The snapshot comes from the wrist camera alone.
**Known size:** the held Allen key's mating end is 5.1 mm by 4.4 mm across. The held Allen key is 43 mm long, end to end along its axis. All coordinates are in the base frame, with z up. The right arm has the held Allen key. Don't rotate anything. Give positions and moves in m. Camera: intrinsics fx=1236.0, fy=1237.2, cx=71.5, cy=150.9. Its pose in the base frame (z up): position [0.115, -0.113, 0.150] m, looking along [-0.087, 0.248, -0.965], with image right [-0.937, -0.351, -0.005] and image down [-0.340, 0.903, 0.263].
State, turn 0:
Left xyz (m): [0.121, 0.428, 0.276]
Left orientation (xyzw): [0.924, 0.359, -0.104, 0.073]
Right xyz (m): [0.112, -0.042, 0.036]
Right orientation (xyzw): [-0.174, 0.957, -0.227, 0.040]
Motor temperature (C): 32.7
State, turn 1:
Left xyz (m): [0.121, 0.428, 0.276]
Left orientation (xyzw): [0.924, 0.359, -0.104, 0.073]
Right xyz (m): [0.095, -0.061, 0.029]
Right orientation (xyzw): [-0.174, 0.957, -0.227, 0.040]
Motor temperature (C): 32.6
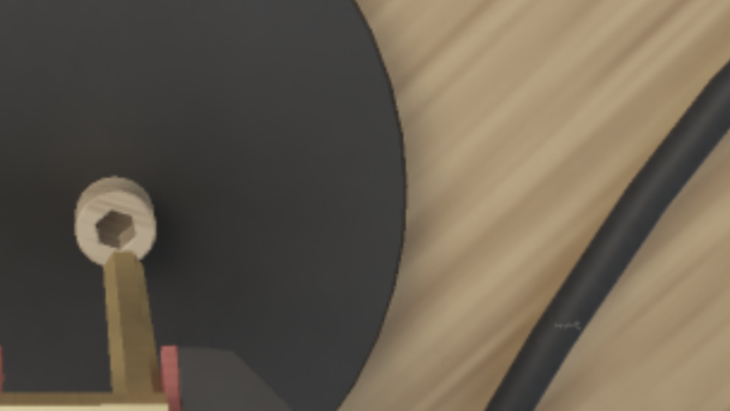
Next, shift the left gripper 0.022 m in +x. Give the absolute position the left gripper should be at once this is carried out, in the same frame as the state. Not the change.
[0.143, 0.428, 0.276]

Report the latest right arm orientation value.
[-0.174, 0.957, -0.227, 0.040]

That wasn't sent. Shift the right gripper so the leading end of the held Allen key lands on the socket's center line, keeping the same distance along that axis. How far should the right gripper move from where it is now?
[0.002, -0.002, 0.000]
